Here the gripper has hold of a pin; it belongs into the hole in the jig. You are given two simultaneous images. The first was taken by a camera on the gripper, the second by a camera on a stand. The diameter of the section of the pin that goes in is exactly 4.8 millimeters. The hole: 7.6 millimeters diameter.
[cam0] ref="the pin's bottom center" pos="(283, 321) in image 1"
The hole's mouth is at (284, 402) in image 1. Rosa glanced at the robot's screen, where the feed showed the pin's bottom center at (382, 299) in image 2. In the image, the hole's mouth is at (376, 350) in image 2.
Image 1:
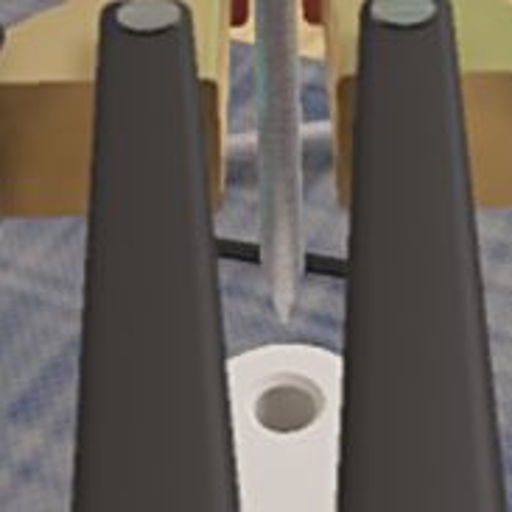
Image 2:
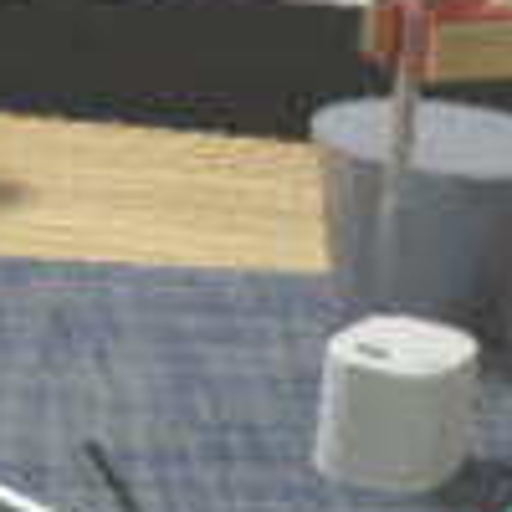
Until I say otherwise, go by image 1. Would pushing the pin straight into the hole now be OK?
Yes. It's lined up and straight, so guide it straight in.
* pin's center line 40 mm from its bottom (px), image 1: (275, 11)
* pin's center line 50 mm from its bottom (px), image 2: (410, 70)
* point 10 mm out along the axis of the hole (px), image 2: (382, 305)
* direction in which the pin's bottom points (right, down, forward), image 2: [-0.11, 0.95, 0.31]
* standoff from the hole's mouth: 11 mm
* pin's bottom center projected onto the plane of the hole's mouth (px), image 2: (376, 349)
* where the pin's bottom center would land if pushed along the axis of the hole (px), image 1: (285, 402)
